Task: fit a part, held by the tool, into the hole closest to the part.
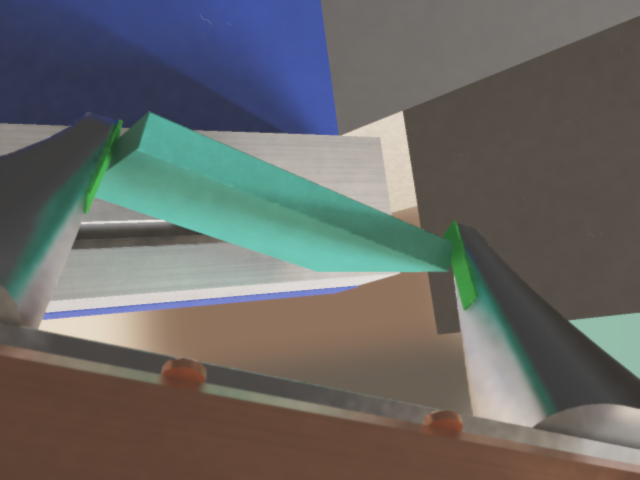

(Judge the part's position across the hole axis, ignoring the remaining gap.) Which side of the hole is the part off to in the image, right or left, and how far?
Right, 2.3 mm
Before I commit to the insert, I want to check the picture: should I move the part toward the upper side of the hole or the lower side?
Move it toward the upper side in the picture.
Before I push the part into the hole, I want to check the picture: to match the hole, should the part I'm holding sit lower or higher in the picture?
higher
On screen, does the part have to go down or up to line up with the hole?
Up
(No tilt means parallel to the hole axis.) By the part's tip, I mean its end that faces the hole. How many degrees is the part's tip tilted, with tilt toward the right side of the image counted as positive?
-9.0°
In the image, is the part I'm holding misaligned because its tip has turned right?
No
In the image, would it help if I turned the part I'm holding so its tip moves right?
Yes
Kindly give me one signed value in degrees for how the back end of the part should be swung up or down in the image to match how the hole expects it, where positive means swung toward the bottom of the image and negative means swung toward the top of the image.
-7.9°
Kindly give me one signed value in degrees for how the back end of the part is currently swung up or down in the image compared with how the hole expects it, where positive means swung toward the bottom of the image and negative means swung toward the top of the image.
+7.9°
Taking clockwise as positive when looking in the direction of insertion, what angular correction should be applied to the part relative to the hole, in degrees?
-19.1°
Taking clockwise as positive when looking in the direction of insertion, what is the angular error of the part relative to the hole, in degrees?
19.1°
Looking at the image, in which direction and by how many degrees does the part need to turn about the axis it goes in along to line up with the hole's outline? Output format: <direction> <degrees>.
counterclockwise 19.1
